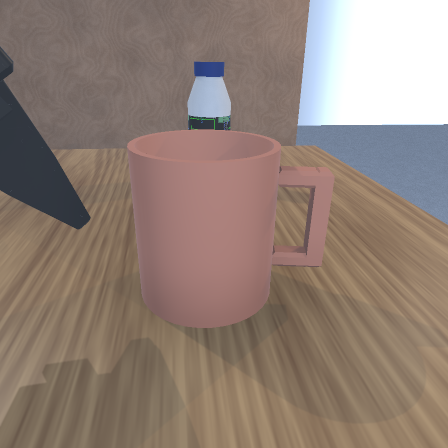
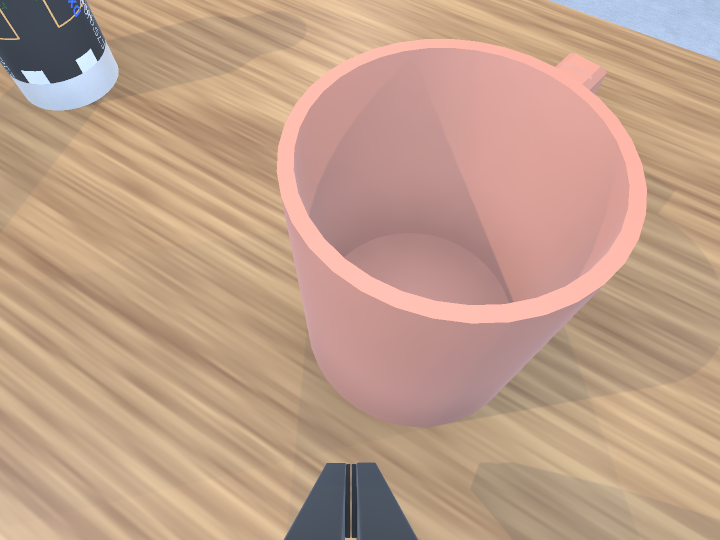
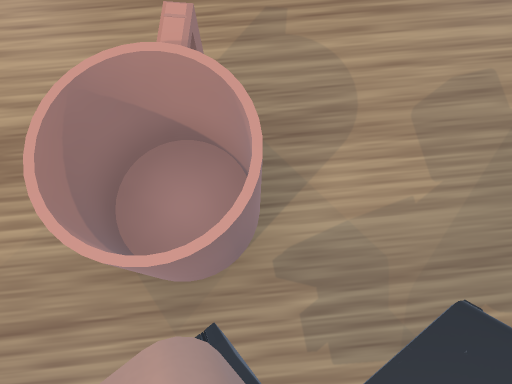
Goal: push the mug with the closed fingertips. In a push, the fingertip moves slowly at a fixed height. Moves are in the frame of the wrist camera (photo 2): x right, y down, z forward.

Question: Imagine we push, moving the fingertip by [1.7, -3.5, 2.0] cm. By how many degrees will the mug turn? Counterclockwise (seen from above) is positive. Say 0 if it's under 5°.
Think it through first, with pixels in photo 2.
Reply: The push goes from [351, 479] to [417, 310].
In photo 2, it goes mostly up.
The center of mass is at [439, 256]. Projected to the push's height, it's at [448, 230].
The push's line passes through the center of mass.
Pushing up, through the center of mass, slides it with almost no turn.
Answer: 0
